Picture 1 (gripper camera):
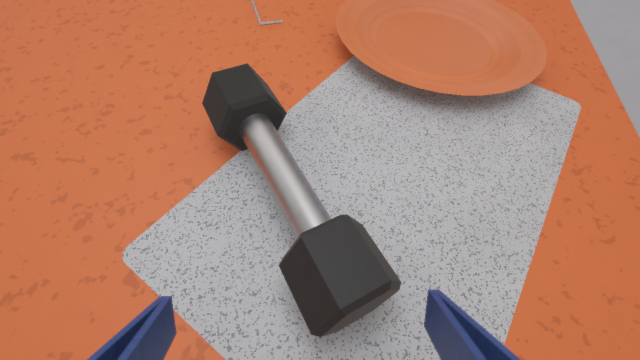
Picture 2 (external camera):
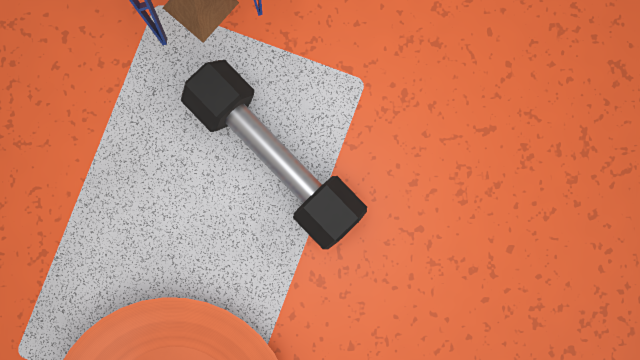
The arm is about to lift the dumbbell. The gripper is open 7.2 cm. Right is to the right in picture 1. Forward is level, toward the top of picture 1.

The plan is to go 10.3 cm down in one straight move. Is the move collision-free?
No.
